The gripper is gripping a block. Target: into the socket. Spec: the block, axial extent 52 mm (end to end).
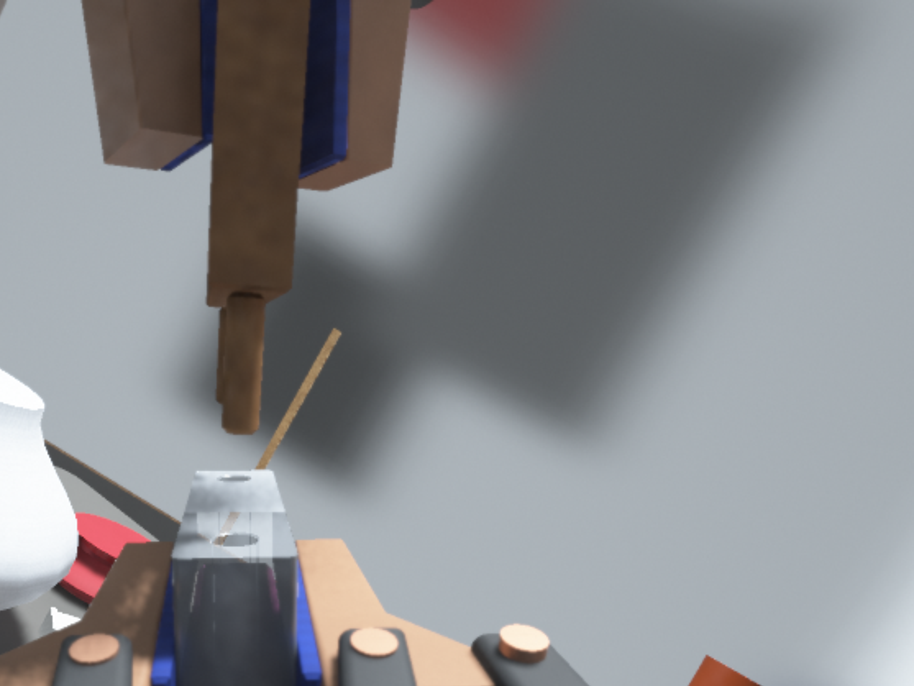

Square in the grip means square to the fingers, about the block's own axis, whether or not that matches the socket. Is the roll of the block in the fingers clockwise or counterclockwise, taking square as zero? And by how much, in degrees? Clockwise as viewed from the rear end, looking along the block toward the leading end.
clockwise, 22°
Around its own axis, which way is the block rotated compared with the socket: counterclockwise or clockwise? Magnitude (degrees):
counterclockwise, 3°
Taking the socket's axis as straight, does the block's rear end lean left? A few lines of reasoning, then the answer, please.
Leading end at x=233, y=416
30 mm back along its center line: x=244, y=177
If it were straight, that would be at x=230, y=176
The difference has a component of 13.6 px right
At about 7.98 px/mm, that's 13.6 / 7.98 = 1.7 mm
Its rear end leans asin(1.7 / 30) = 3° that way, so its leading end points left
So: no
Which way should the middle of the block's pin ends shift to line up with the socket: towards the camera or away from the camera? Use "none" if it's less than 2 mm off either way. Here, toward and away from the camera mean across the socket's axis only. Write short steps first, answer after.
Leading end at x=233, y=416, socket at x=234, y=503
Gap along the axis ≈ 11.4 mm
Pushed straight in, it lands at x=234, y=498
Its miss has a component of 5.2 px away from the camera
Scale that way ≈ 1.7 px/mm
Offset = 5.2 / 1.7 = 3.1 mm
So: towards
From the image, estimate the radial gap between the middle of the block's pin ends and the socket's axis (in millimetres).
3.0 mm
